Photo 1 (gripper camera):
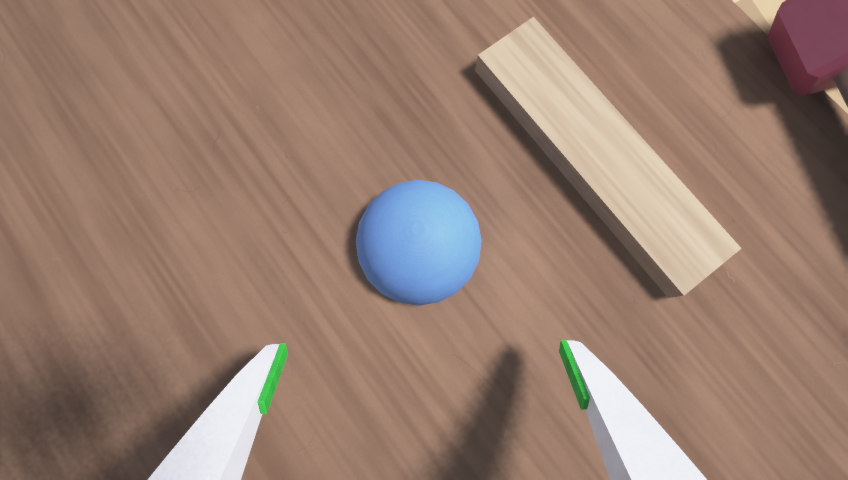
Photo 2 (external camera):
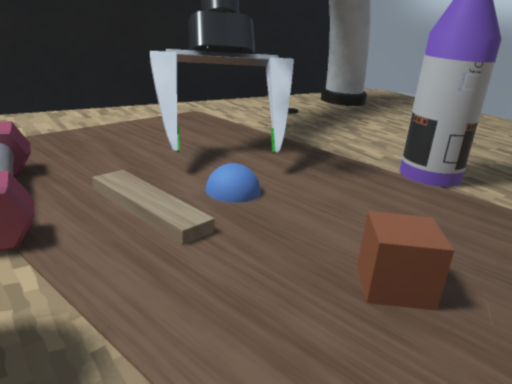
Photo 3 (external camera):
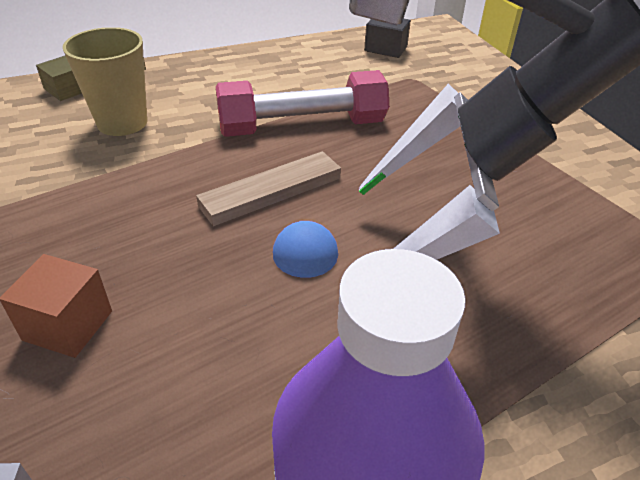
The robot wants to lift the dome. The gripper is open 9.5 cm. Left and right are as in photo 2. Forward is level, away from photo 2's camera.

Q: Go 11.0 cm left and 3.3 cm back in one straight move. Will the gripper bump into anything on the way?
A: No.
